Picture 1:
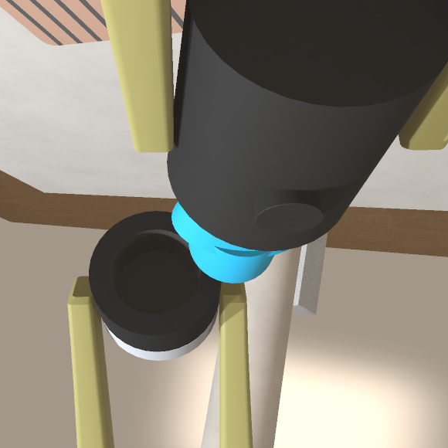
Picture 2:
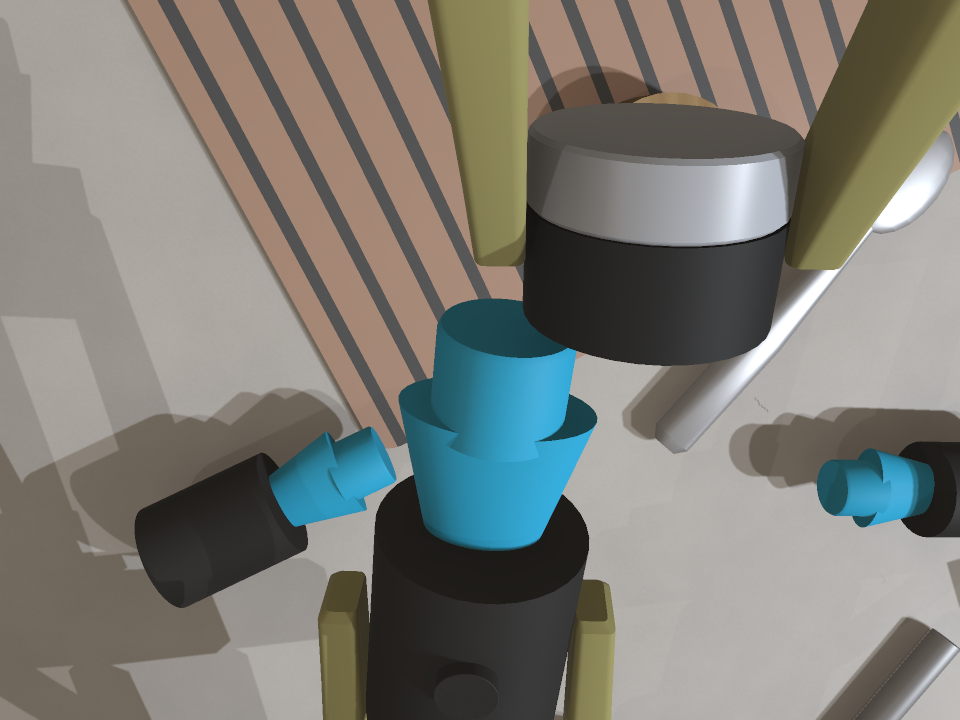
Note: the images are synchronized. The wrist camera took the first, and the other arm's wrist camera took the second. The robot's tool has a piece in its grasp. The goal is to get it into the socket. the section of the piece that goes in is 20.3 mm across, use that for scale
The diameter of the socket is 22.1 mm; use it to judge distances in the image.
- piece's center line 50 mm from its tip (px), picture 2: [474, 589]

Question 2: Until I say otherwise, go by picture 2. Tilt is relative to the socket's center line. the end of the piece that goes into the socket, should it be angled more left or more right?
left

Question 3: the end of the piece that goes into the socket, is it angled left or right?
right
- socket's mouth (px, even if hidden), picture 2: [643, 309]
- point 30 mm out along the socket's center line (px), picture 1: [148, 214]
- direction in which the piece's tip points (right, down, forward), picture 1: [-0.03, 0.45, 0.89]
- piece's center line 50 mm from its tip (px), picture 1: [276, 122]
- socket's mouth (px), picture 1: [155, 270]

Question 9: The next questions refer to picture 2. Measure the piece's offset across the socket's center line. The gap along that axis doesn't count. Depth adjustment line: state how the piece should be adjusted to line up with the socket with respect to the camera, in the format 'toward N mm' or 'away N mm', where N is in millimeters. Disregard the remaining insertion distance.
toward 3.0 mm
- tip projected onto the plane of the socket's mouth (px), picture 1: [229, 253]
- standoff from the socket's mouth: 5.1 mm
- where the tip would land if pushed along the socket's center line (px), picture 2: [509, 292]
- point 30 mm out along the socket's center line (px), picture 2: [624, 491]
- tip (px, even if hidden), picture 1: [230, 244]
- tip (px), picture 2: [508, 326]
